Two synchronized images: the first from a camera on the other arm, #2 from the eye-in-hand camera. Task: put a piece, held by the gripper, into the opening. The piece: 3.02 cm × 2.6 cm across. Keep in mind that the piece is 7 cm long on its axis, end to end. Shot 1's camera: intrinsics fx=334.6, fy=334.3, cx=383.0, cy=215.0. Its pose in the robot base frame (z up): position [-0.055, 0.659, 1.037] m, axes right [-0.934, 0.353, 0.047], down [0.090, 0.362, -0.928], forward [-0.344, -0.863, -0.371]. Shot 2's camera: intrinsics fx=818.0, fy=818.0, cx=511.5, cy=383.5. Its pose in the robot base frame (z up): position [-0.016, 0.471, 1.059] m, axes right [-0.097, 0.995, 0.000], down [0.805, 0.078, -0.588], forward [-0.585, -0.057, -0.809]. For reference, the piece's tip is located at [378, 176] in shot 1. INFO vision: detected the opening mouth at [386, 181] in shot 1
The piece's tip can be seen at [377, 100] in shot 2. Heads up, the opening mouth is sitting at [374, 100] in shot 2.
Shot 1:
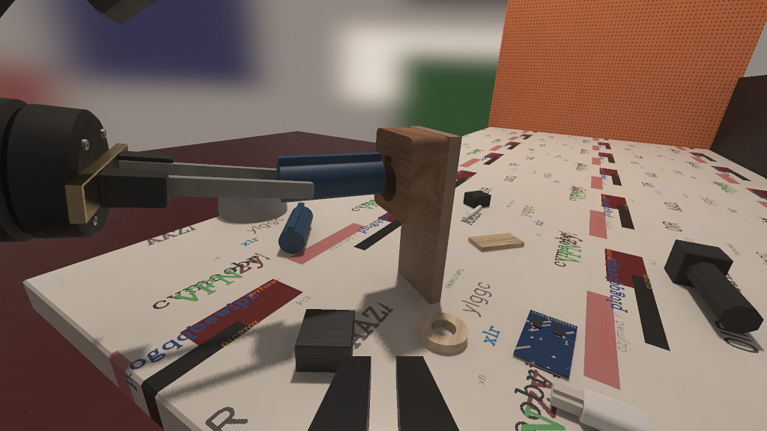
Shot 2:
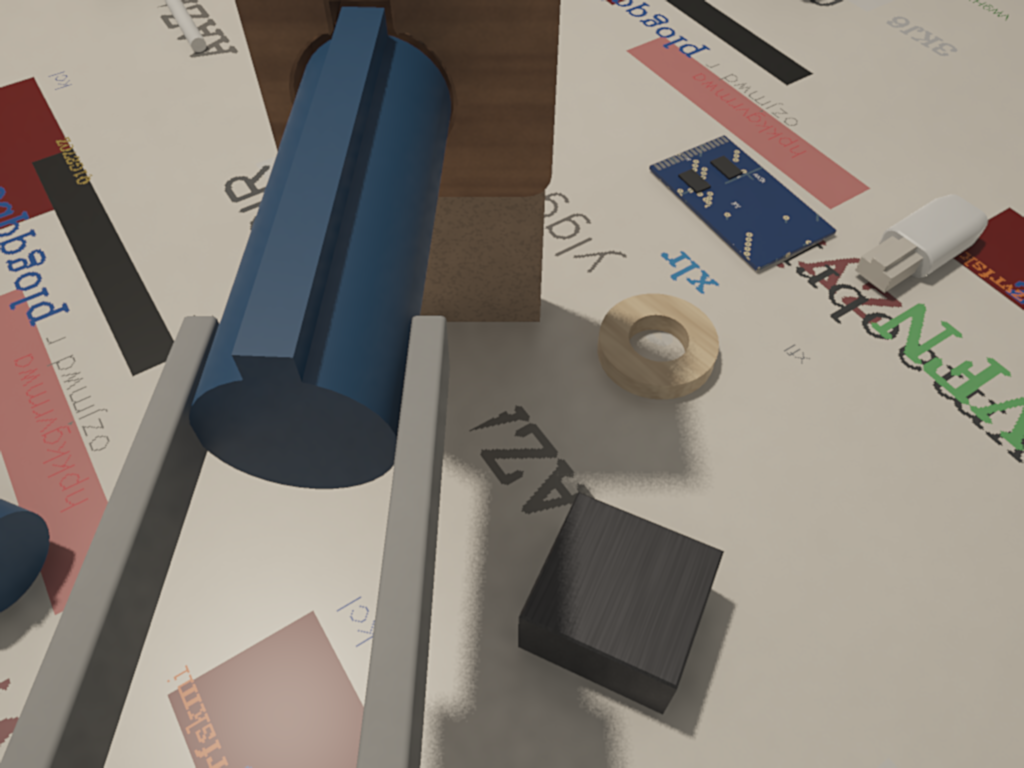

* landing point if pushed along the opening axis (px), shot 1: [387, 175]
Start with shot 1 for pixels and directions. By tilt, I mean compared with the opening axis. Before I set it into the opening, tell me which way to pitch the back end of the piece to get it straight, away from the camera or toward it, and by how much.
Toward the camera by 3°
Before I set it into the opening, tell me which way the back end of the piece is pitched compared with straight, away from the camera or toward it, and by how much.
Away from the camera by 3°
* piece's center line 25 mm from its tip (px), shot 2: [354, 196]
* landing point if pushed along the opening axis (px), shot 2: [381, 75]
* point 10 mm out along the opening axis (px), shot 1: [374, 182]
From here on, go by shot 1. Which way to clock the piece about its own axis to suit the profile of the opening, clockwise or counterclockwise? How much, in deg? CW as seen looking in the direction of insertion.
0 degrees
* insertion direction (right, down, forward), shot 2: [0.00, -0.81, 0.59]
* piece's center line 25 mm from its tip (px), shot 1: [346, 178]
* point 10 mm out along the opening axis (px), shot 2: [368, 134]
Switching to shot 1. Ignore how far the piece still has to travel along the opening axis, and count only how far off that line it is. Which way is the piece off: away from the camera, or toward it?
toward
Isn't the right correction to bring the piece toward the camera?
No
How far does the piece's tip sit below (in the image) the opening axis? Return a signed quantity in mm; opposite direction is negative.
-4.4
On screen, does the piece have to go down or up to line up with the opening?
Down
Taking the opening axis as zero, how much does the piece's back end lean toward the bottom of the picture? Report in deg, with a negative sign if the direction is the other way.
-1
